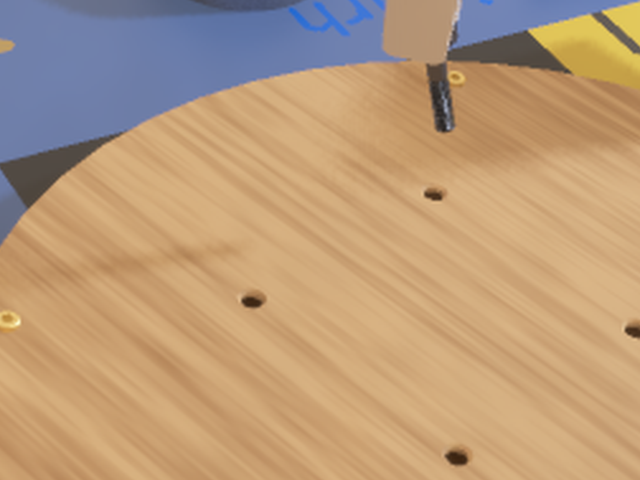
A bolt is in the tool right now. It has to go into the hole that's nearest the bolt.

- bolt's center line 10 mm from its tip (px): (438, 83)
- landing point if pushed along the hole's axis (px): (429, 210)

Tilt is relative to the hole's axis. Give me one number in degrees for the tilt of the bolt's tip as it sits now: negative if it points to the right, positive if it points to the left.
-15.7°

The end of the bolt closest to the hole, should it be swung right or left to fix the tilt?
It should be swung left.
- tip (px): (445, 127)
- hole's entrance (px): (434, 192)
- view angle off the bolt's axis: 56.4°

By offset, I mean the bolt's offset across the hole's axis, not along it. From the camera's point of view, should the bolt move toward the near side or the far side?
Toward the far side.

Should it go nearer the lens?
No
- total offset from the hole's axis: 6.2 mm
